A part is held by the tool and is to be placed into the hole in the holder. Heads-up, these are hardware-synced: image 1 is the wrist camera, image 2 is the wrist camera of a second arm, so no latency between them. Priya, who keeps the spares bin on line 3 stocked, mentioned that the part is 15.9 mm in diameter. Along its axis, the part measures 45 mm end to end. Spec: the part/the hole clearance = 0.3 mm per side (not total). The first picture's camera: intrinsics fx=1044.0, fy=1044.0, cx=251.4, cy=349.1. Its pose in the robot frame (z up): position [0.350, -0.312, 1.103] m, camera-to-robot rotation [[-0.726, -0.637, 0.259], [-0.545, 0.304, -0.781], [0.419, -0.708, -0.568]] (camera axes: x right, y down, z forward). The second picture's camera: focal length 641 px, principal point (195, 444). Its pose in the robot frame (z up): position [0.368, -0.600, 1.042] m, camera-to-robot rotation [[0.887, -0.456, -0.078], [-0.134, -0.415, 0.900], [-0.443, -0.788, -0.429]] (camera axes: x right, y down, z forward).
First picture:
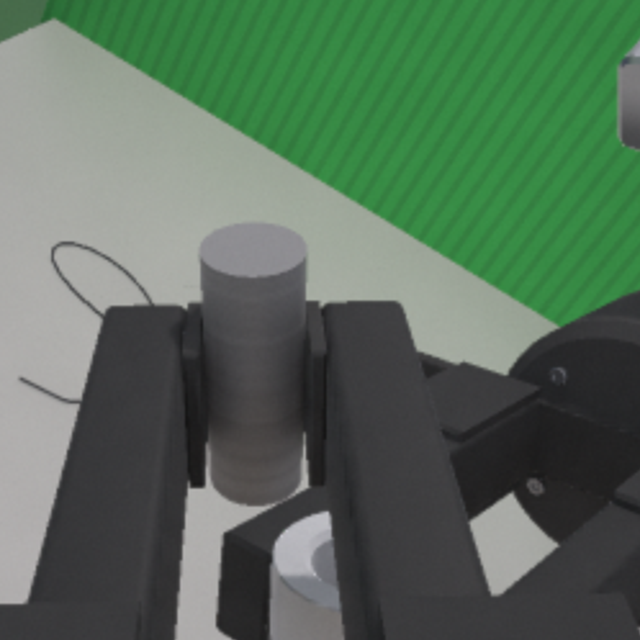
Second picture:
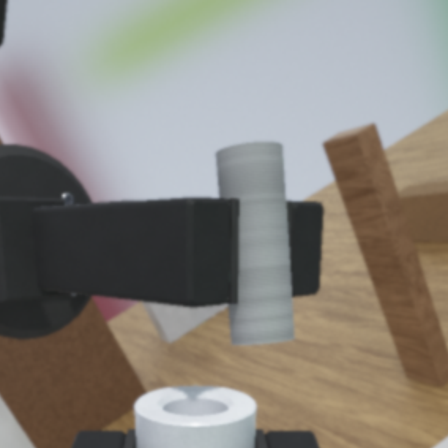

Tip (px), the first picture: (256, 473)
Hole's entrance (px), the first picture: (358, 557)
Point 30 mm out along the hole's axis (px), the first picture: (370, 404)
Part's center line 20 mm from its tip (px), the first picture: (254, 381)
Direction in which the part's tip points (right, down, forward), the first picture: [0.01, 0.81, 0.59]
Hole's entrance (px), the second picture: (195, 403)
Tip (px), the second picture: (262, 341)
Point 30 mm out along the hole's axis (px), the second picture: (195, 278)
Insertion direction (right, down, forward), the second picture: [0.00, 0.93, 0.38]
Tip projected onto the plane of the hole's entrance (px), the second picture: (260, 393)
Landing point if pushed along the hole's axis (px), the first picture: (254, 538)
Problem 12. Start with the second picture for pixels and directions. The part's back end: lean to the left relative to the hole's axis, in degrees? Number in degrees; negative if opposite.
6
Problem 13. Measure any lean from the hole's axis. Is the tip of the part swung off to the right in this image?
Yes.
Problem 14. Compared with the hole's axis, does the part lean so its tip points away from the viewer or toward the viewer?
Toward
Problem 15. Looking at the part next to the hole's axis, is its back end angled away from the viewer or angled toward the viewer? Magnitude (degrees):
Away, 9°
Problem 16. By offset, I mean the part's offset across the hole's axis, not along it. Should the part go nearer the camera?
Yes
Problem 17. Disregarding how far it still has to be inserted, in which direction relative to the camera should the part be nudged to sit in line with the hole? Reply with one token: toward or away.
toward
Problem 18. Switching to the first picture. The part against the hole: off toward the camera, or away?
away
